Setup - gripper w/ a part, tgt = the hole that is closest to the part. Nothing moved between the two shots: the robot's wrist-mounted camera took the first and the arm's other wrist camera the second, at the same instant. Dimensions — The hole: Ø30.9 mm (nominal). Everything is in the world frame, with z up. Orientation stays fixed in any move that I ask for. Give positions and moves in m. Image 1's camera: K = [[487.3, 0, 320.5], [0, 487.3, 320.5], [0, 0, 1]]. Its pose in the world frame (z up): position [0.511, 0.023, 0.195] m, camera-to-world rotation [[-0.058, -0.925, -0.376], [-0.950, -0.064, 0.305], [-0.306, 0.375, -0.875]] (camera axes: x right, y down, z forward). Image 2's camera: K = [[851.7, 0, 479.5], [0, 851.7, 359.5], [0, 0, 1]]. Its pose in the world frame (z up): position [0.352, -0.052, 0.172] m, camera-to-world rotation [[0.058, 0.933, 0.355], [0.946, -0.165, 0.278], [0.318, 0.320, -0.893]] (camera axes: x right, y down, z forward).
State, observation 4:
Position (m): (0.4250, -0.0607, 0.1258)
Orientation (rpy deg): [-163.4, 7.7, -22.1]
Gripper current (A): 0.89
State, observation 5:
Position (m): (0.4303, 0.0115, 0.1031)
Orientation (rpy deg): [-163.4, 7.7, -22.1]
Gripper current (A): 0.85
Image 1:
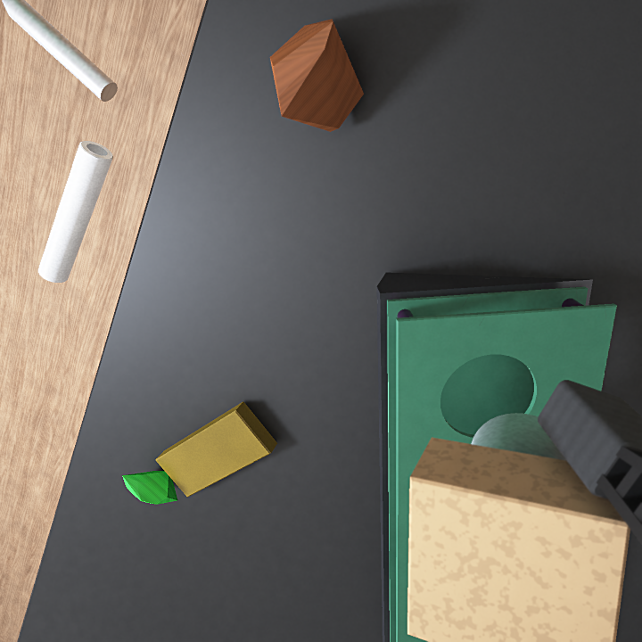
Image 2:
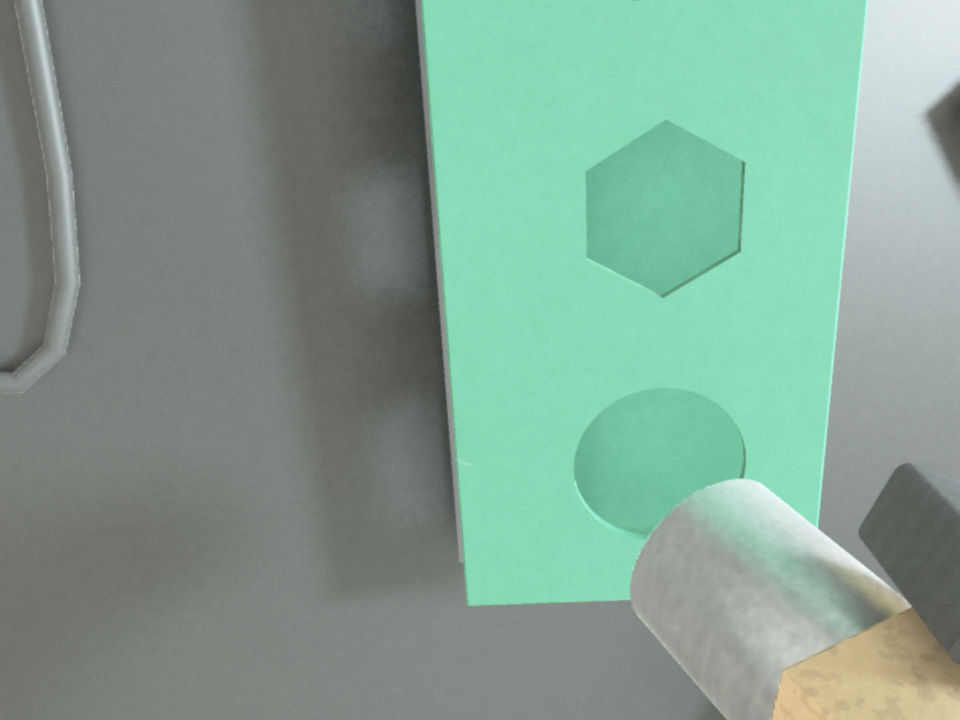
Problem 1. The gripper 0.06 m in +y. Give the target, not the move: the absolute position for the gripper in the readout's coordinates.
(0.4303, 0.0715, 0.1031)
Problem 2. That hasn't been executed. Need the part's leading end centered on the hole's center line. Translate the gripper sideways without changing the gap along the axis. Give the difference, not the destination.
(0.0014, -0.0008, -0.0003)
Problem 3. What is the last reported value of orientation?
[-163.4, 7.7, -22.1]
